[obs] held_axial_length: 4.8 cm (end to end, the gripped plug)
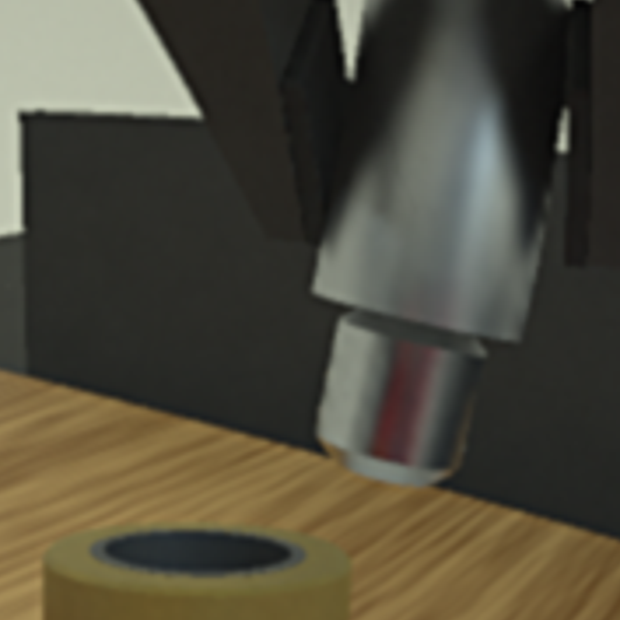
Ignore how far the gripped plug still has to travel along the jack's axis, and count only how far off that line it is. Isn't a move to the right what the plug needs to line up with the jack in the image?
No
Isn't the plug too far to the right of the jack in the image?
Yes
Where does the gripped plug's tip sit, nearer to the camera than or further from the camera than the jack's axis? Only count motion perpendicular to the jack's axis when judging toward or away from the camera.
Further
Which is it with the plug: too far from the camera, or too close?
Too far from the camera, 23 mm.
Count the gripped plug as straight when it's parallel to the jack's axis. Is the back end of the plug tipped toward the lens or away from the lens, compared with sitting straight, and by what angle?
Toward the lens, 4°
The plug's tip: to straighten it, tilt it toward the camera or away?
Toward, by 4°.
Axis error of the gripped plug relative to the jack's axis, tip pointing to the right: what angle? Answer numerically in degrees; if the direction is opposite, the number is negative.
-11
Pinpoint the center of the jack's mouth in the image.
(198, 551)
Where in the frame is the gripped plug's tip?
(382, 469)
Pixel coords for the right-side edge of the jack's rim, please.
(292, 554)
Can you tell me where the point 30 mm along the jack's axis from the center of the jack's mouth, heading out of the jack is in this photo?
(198, 121)
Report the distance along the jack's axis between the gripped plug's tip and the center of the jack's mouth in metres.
0.003 m
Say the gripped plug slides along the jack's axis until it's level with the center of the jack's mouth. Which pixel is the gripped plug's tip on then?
(381, 501)
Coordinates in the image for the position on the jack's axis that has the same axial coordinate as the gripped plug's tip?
(199, 511)
